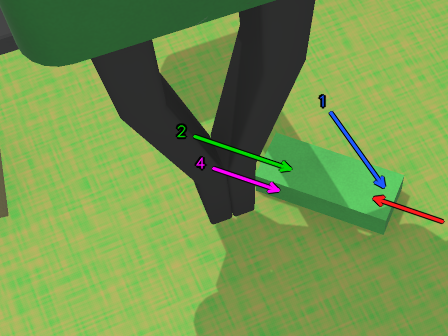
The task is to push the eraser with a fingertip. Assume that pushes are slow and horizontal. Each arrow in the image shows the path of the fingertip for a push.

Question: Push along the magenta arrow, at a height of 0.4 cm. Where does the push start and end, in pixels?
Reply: From (213, 168) to (277, 190)

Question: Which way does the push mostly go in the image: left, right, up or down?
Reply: right

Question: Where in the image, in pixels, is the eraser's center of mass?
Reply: (329, 183)

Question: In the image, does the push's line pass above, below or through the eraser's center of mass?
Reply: Below it

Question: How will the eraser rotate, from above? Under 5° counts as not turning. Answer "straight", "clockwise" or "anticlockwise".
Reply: anticlockwise
